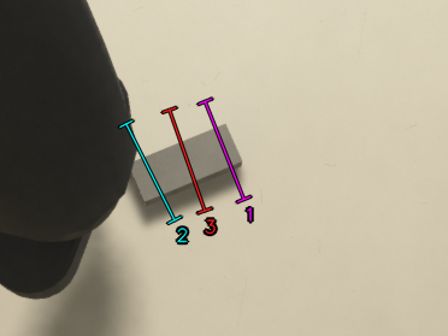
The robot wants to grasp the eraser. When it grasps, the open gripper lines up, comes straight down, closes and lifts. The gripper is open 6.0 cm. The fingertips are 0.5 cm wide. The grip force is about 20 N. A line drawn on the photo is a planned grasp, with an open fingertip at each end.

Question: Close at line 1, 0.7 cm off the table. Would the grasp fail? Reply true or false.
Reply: false
